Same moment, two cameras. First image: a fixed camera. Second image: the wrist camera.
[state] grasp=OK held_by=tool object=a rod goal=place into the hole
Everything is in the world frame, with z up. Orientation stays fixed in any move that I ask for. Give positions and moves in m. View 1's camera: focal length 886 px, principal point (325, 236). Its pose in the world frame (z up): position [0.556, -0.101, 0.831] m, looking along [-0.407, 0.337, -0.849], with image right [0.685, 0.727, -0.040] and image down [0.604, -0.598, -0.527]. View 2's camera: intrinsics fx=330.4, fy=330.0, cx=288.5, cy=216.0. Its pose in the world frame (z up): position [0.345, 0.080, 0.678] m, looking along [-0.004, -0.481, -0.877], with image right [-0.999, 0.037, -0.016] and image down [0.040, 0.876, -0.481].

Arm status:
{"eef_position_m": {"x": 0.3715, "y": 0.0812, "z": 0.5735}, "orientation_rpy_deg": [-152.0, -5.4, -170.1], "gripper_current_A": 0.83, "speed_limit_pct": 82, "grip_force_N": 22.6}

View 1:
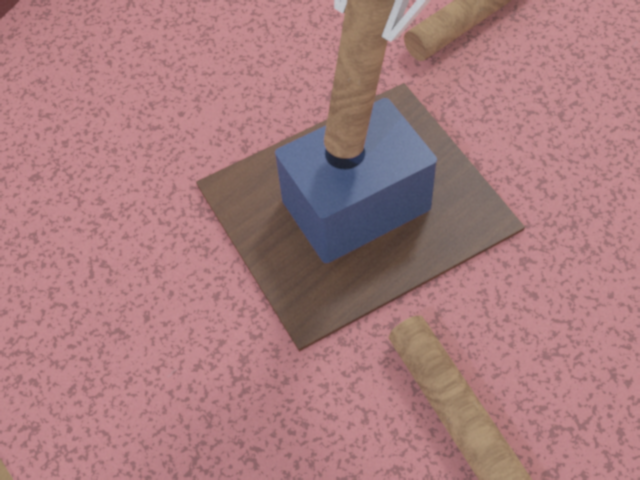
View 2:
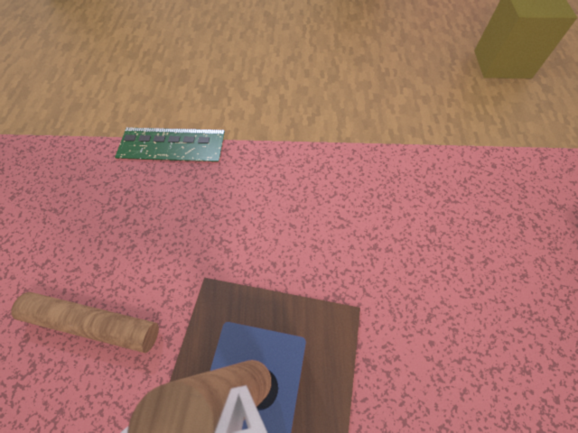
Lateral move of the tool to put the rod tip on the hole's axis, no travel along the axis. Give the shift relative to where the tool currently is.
{"x": -0.0026, "y": 0.0027, "z": 0.0000}
